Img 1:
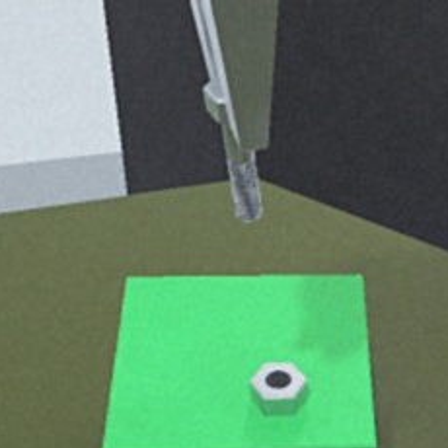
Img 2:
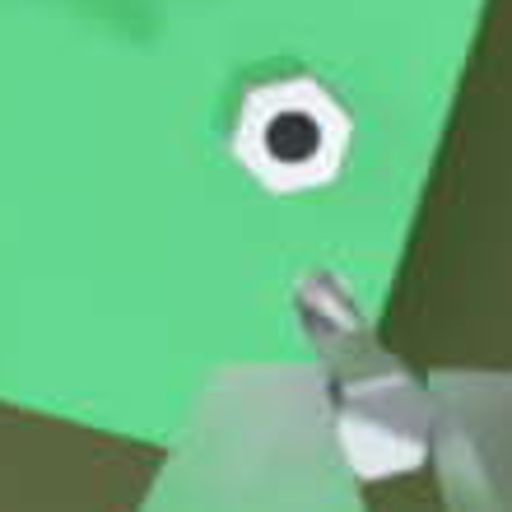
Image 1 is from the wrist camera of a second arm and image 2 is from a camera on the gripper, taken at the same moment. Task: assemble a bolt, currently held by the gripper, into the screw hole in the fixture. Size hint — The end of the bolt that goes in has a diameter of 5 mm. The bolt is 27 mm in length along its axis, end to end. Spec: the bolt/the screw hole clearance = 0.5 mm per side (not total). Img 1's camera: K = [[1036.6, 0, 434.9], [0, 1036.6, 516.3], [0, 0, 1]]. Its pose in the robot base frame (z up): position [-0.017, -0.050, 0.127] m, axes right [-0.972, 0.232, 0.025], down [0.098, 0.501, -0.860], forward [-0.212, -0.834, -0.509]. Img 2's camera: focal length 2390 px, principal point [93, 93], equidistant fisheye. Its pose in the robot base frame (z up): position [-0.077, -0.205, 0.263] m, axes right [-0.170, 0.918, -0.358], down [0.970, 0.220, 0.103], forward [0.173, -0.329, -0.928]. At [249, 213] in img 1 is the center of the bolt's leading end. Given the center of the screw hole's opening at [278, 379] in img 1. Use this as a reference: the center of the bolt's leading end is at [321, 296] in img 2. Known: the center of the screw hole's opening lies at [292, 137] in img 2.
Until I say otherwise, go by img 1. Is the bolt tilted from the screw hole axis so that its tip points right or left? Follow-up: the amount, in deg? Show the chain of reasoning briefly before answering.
Tip at [249, 213]
10 mm back along its center line: [242, 169]
If it were straight, that would be at [244, 165]
The difference has a component of 2.4 px left
At about 5.65 px/mm, that's 2.4 / 5.65 = 0.4 mm
Its rear end leans asin(0.4 / 10) = 2° that way, so its tip points right
=> 2° right
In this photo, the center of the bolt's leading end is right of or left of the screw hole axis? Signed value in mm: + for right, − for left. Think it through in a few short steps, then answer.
Tip at [249, 213], screw hole at [278, 379]
Gap along the axis ≈ 43.5 mm
Pushed straight in, it lands at [264, 382]
Its miss has a component of 14.2 px left
Scale that way ≈ 4.59 px/mm
Offset = 14.2 / 4.59 = 3.1 mm
=> -3.1
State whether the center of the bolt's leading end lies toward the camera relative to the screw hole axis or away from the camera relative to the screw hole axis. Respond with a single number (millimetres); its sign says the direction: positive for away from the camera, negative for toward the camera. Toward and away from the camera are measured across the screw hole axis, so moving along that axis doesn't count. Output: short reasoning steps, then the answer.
Img 1: tip at [249, 213], screw hole at [278, 379]
Img 2: tip at [321, 296], screw hole at [292, 137]
Let g be the gap along the axis, d the offset away from img 1's camera, and s the offset to the right in img 1
s ≈ -3.1 mm
In img 1 it looks 31.1 mm out along the axis: 0.73 g + 0.69 d + 0.01 s = 31.1
In img 2 it looks -0.9 mm across the axis (right is positive): -0.89 d + 0.46 s = -0.9
Solving: g = 43.2 mm, d = -0.6 mm
=> -0.6
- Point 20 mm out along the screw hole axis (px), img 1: [273, 308]
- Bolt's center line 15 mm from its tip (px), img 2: [353, 366]
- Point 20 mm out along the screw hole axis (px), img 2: [305, 188]
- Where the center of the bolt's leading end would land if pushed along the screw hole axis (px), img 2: [291, 167]
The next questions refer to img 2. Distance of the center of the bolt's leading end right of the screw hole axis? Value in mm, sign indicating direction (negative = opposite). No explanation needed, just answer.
-0.1
